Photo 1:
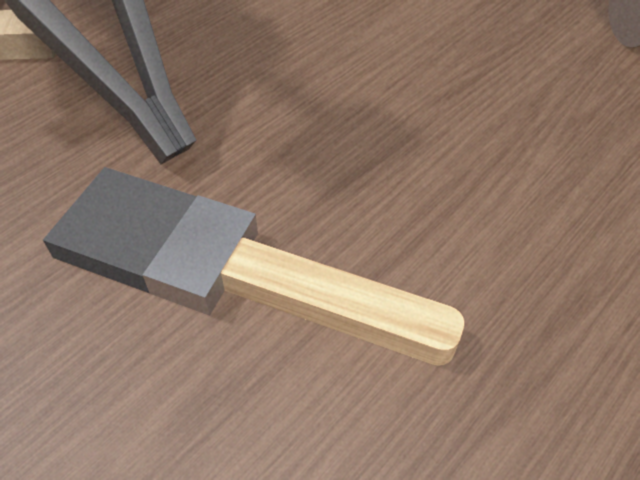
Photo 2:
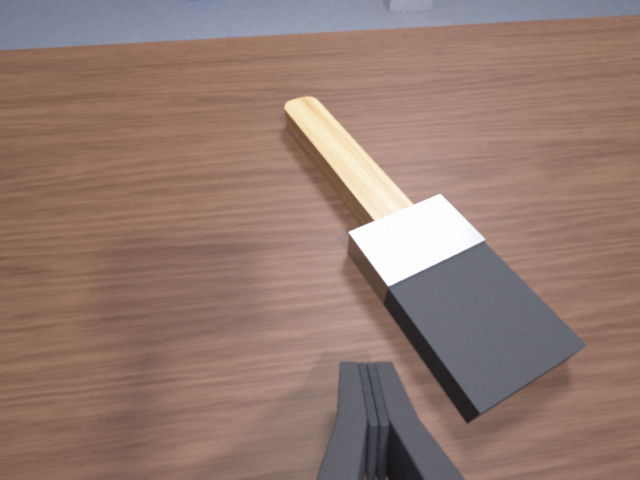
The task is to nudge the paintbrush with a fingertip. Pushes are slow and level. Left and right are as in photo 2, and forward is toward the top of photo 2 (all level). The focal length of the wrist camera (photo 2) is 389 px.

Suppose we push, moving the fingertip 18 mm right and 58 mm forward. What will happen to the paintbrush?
It slides, and turns counterclockwise by about 10° (seen from above).
